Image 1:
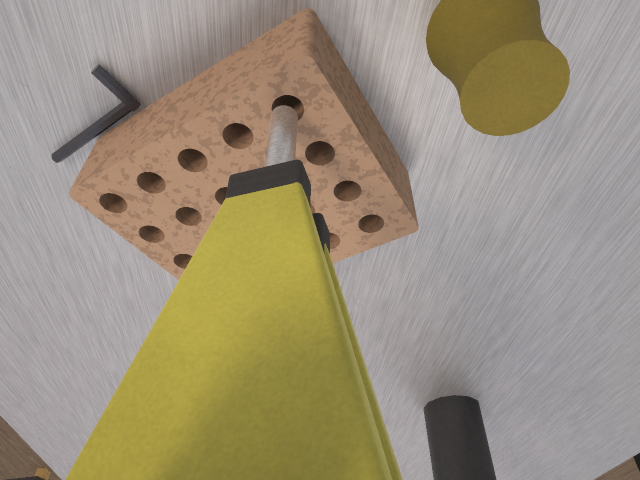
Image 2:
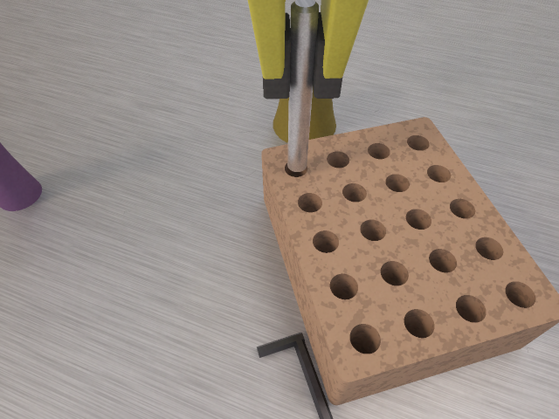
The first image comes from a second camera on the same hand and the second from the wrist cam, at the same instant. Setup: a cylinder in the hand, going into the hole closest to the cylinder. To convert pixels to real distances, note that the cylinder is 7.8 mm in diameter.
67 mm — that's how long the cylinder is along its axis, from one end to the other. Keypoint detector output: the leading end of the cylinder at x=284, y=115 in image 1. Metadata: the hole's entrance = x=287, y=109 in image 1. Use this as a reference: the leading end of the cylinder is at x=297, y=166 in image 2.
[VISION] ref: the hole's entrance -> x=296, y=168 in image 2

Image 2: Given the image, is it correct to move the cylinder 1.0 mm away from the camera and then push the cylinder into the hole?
Yes. It's already straight, so go ahead.
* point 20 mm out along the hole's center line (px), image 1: x=284, y=151
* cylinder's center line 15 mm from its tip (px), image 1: x=281, y=146
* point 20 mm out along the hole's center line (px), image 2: x=297, y=132
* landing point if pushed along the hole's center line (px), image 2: x=296, y=170
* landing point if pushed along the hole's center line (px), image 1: x=284, y=111
